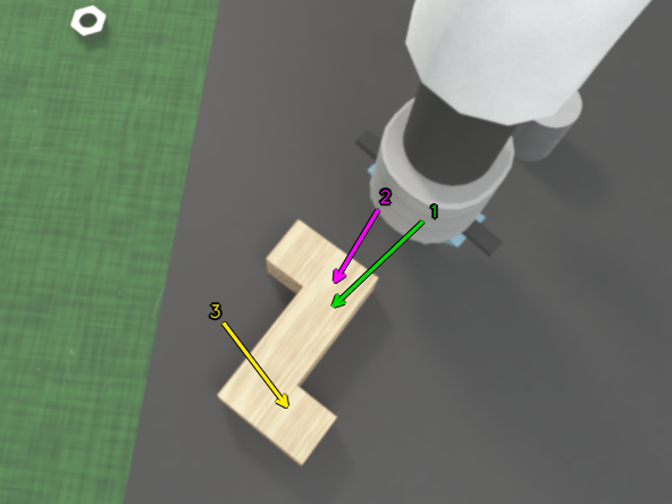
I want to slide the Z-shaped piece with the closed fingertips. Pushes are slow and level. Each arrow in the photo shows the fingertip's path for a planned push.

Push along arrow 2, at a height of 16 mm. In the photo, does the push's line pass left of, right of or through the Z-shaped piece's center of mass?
Through it

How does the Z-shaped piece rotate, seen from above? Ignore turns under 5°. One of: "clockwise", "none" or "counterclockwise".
none
